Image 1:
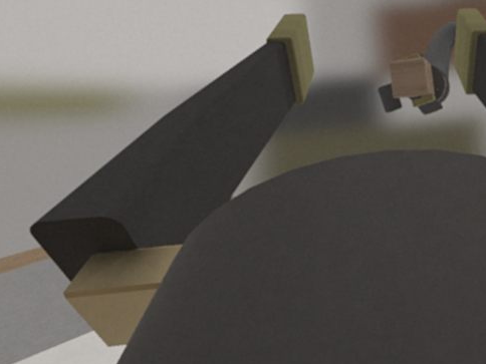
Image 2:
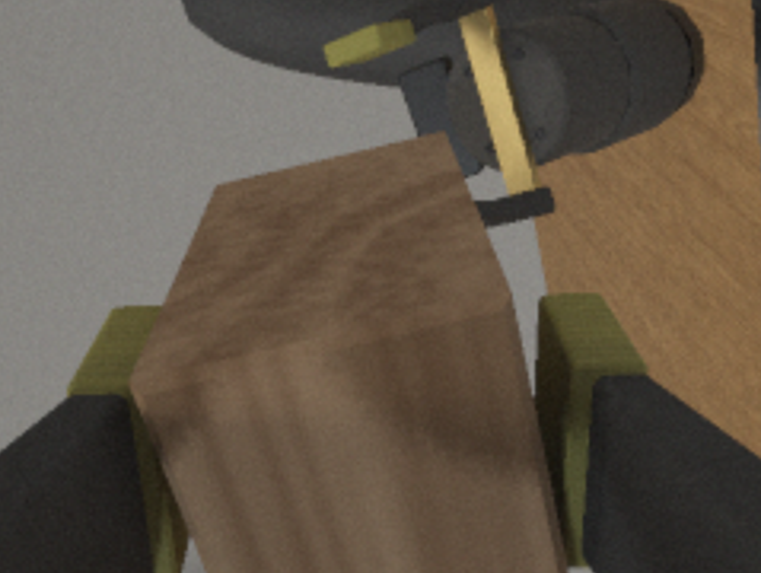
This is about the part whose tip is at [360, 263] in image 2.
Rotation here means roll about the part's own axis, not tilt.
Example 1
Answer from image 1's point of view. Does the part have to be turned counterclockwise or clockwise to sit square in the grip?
Counterclockwise
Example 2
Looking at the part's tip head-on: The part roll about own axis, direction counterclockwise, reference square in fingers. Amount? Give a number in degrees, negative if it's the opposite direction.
-12.5
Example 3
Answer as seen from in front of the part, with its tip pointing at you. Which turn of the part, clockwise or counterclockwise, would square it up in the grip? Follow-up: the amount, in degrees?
12.5° counterclockwise
